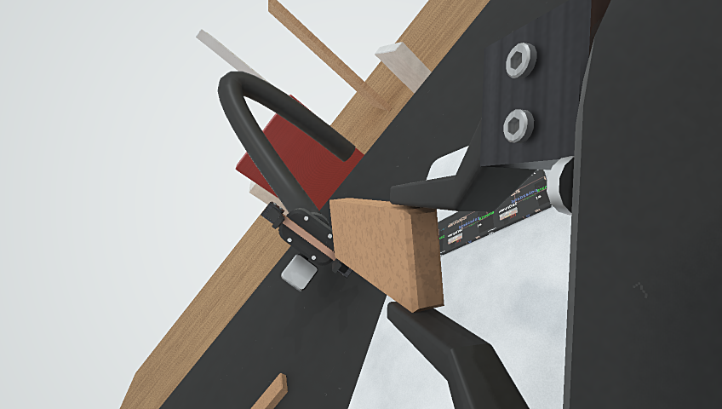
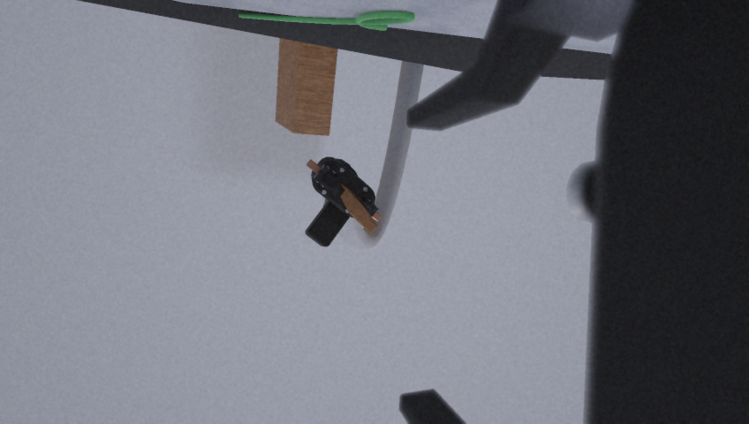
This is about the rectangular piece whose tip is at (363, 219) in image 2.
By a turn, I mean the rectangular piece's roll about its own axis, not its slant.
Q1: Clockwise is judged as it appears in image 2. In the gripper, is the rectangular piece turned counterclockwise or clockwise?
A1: clockwise
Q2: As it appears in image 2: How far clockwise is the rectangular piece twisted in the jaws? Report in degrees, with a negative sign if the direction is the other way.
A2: 7
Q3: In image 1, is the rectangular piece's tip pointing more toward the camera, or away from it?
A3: away
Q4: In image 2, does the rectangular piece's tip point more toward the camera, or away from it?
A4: toward
